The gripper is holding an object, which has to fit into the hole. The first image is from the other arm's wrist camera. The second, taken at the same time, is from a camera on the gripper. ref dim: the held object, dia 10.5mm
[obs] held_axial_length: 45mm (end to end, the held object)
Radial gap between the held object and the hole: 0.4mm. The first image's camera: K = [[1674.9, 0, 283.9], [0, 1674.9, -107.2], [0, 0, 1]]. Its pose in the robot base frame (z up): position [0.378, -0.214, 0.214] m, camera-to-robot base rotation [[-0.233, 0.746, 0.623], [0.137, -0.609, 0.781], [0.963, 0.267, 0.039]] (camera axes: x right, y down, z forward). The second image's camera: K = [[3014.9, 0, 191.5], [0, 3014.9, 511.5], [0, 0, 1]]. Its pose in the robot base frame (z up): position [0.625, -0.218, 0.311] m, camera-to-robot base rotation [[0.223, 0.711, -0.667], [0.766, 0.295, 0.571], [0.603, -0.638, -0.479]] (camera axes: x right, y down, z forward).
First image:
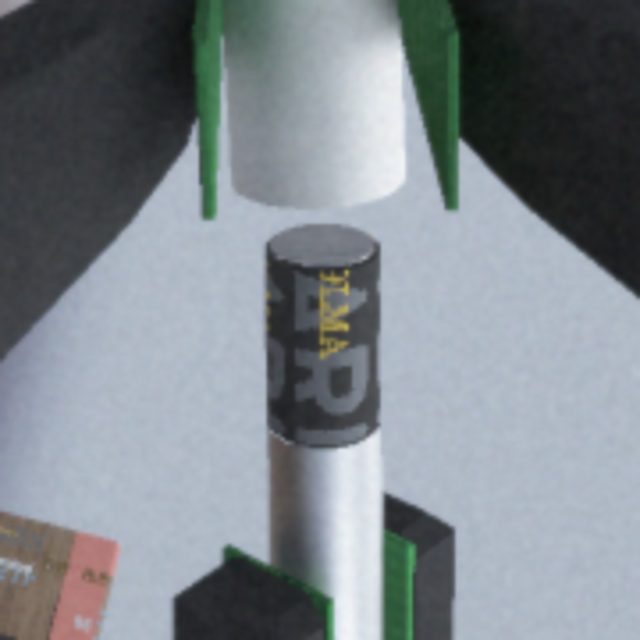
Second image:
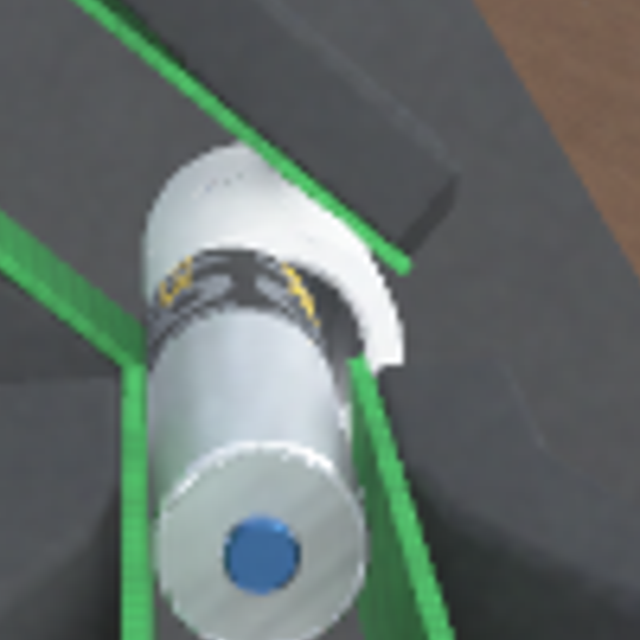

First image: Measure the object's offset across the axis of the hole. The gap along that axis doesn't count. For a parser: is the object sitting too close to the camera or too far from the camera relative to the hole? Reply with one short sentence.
It is too close to the camera.
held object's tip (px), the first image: (322, 243)
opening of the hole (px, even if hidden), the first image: (318, 178)
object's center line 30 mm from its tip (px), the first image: (325, 546)
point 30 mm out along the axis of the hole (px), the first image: (331, 480)
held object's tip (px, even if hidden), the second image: (230, 329)
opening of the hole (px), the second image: (275, 354)
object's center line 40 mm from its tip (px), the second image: (257, 525)
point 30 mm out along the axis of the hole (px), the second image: (302, 469)
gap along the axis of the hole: 5 mm
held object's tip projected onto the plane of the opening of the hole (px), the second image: (228, 314)
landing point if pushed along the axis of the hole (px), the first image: (320, 192)
